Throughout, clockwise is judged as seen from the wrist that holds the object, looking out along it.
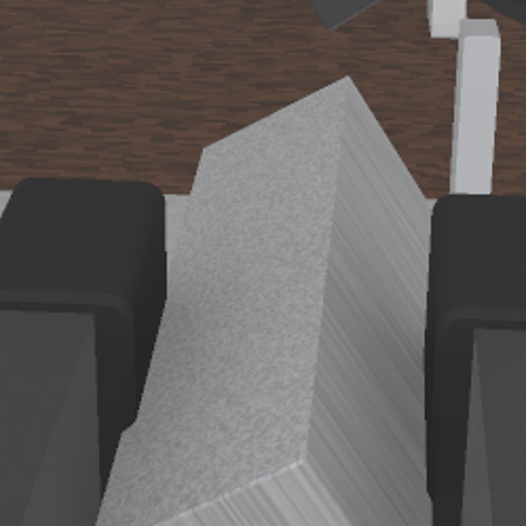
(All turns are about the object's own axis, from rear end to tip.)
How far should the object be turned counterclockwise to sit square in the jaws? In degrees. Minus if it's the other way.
-32
